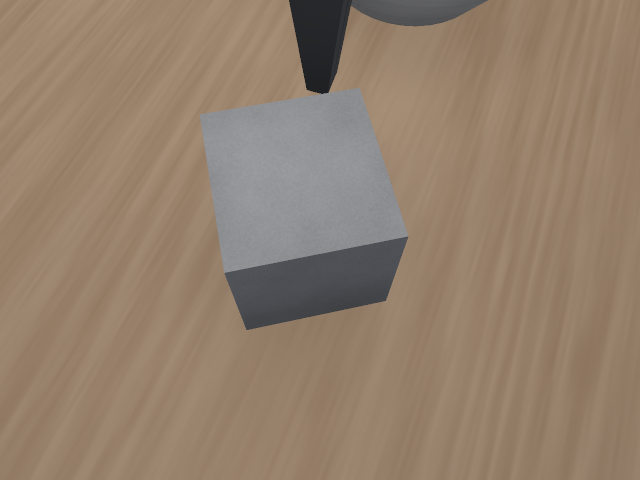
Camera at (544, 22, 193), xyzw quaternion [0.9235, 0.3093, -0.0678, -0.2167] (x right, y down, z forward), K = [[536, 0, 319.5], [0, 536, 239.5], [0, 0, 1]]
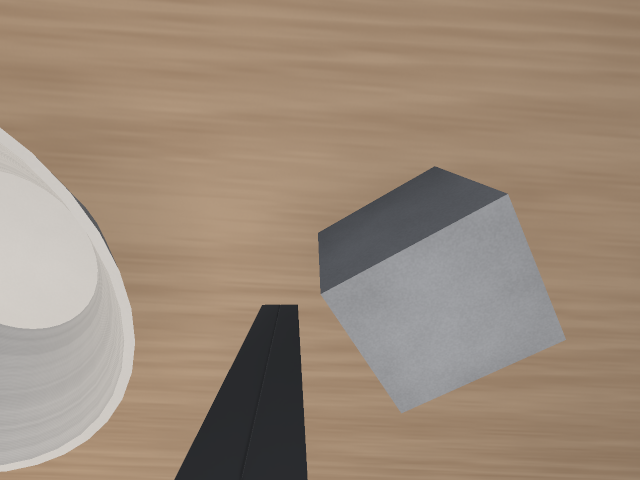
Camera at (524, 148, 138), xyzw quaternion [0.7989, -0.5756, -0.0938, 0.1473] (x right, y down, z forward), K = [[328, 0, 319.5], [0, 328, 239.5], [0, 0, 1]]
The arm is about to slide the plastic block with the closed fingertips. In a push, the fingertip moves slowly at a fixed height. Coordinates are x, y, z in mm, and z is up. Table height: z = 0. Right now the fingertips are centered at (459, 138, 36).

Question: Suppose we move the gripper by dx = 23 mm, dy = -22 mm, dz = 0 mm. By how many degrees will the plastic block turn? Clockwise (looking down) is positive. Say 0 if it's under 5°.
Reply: 17
